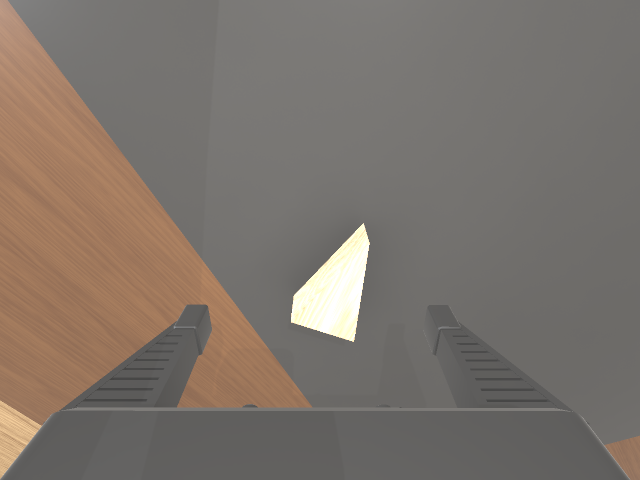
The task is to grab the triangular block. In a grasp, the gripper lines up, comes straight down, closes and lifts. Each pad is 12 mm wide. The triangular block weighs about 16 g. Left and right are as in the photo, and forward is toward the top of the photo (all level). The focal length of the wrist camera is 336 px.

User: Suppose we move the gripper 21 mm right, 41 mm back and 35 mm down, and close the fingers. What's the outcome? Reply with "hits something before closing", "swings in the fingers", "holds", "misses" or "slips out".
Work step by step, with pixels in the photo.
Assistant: Open fingertips: [273, 334] and [434, 334]
Their height above the table: 14 mm
Way in: clear.
The fingers overlap it by 10 mm from their tips.
They meet a corner or a slope.
That's too steep for friction to hold.
Answer: slips out

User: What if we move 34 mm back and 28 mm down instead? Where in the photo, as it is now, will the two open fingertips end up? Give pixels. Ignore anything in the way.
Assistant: [233, 333] and [402, 333]

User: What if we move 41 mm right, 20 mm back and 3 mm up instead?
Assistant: [304, 356] and [509, 356]

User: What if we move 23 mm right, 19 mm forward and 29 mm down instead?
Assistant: [268, 249] and [460, 250]

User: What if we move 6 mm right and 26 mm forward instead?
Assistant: [216, 267] and [448, 267]
